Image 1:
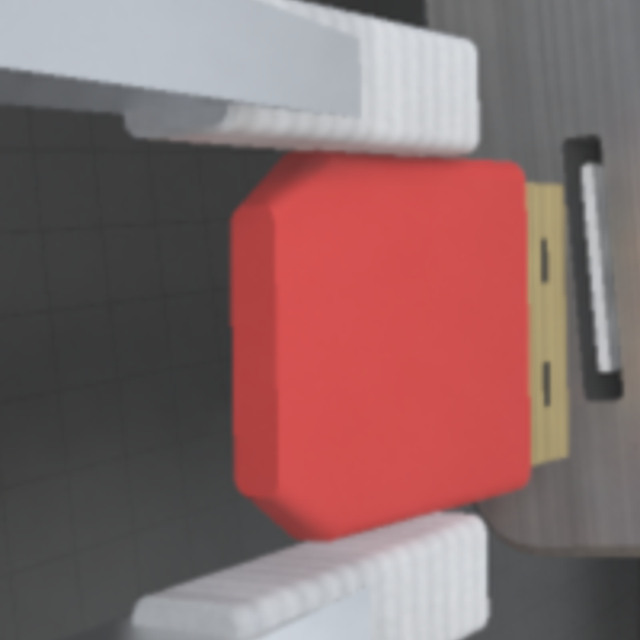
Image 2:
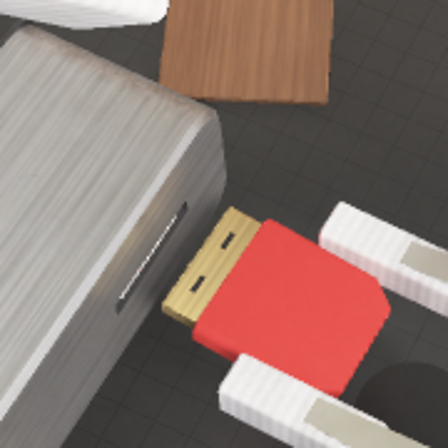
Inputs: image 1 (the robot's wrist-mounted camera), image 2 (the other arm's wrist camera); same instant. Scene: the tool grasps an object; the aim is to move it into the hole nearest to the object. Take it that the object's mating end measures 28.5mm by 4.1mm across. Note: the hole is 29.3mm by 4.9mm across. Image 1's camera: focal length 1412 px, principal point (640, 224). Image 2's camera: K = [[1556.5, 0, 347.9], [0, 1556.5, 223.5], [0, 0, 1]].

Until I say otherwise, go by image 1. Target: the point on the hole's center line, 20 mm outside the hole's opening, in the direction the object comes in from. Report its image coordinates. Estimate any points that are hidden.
(504, 274)

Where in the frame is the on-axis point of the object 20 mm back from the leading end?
(430, 332)

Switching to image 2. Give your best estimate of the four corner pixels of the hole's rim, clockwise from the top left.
(186, 199), (188, 210), (117, 316), (114, 306)

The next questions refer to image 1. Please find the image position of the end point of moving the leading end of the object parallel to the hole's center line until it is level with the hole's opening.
(582, 315)

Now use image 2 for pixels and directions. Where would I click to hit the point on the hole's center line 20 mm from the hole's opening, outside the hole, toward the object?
(232, 296)

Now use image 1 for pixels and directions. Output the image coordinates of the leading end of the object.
(550, 320)

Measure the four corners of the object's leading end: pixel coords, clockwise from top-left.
(532, 185), (564, 184), (569, 457), (536, 454)

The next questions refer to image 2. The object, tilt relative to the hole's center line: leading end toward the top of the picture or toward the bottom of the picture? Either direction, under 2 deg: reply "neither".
Up

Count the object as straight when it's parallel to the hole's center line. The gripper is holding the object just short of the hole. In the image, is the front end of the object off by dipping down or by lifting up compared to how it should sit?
up

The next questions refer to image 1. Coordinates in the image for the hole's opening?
(592, 268)

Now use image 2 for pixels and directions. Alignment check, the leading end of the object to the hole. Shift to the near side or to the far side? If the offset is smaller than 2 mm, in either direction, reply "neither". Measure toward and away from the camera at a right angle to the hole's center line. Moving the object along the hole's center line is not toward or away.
Near side

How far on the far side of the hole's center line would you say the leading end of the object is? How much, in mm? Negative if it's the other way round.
+3.5

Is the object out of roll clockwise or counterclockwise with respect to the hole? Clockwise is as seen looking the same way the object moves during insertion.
Clockwise

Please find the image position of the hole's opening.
(152, 257)

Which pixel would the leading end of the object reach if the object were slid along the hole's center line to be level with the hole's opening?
(165, 242)

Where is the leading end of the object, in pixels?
(196, 257)

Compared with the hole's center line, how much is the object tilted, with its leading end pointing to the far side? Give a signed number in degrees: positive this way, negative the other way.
-6

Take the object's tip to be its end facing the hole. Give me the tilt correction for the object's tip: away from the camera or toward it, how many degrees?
Away from the camera, 6°
